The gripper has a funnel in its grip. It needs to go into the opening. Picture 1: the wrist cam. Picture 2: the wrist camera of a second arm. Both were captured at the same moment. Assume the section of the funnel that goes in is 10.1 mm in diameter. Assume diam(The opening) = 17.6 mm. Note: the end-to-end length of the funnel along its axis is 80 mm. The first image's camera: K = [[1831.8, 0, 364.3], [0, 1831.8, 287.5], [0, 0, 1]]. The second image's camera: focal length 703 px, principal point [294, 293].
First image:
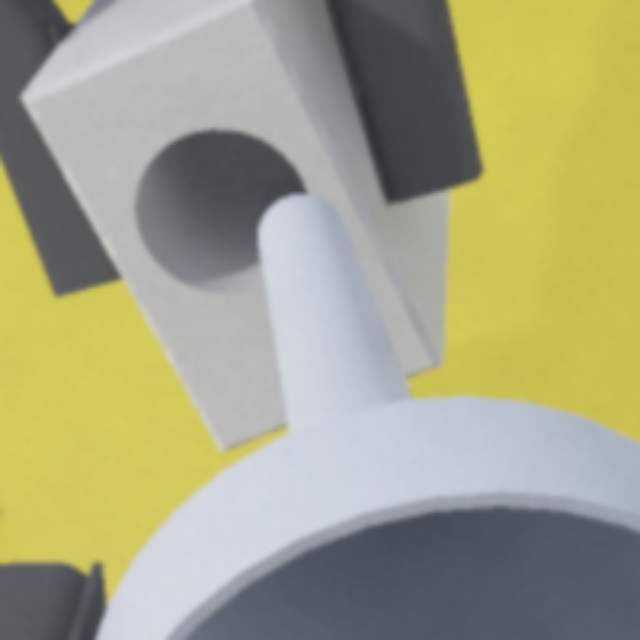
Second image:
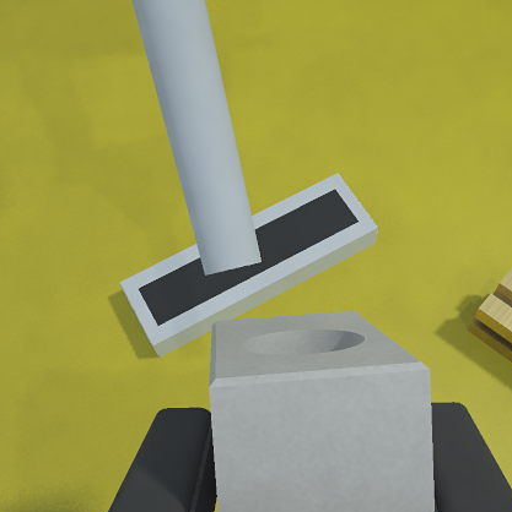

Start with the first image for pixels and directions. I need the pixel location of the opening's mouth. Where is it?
[222, 213]
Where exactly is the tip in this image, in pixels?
[302, 235]
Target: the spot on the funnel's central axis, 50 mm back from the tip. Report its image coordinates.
[379, 518]
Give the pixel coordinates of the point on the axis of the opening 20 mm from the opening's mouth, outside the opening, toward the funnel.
[194, 294]
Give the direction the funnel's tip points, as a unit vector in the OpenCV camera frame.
[-0.14, -0.41, 0.90]
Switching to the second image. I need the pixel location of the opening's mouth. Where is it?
[302, 341]
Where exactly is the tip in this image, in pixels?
[233, 268]
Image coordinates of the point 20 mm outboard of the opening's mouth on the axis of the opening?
[294, 197]
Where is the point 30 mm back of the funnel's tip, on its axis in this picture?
[182, 57]
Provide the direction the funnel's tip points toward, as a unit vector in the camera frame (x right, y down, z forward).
[0.23, 0.97, 0.05]
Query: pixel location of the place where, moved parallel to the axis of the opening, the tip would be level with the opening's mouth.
[238, 343]
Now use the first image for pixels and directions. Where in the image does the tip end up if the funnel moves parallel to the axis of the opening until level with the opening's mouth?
[311, 194]
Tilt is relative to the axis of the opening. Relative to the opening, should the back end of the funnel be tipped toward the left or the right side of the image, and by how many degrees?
Toward the left side, 11 degrees
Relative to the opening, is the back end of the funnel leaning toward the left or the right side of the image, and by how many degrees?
Toward the right side, 11 degrees
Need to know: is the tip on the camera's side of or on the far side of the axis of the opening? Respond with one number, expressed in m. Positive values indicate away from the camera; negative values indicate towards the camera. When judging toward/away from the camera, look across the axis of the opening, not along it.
-0.0045
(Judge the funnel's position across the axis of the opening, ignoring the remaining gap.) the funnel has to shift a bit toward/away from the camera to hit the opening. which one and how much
away, 4.5 mm
